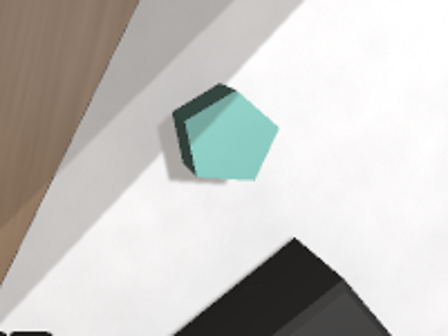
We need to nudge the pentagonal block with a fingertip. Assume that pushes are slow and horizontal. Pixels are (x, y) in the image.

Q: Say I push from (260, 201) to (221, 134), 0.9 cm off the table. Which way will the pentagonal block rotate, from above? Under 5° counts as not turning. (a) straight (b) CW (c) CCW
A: a
